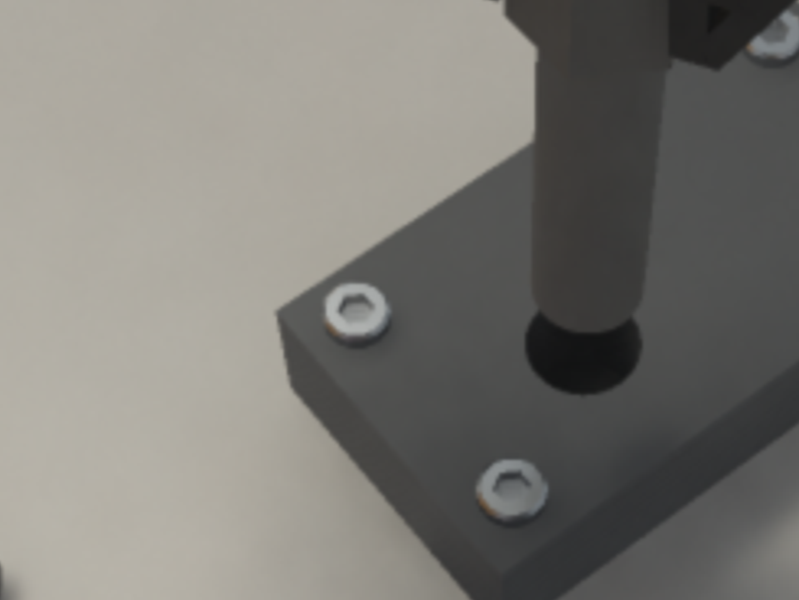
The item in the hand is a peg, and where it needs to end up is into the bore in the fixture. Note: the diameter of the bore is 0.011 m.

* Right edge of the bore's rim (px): (642, 345)
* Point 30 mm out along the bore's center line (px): (589, 161)
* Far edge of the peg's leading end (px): (589, 236)
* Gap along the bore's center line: 22 mm
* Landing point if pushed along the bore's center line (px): (582, 408)
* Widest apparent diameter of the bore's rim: 117 px
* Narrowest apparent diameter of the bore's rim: 102 px
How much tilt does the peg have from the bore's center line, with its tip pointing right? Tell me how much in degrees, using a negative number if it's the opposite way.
-1
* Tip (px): (587, 284)
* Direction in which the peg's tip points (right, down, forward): [-0.01, 0.45, 0.89]
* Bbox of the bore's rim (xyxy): [524, 293, 641, 395]
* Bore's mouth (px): (583, 343)
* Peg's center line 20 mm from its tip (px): (596, 142)
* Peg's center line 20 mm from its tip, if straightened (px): (592, 148)
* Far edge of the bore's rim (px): (585, 293)
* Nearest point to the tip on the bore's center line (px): (587, 215)
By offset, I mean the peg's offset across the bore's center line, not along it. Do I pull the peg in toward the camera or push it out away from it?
Push it out away from the camera, 7 mm.
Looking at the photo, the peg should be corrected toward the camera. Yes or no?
No
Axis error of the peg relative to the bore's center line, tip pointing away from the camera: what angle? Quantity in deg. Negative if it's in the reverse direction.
-1
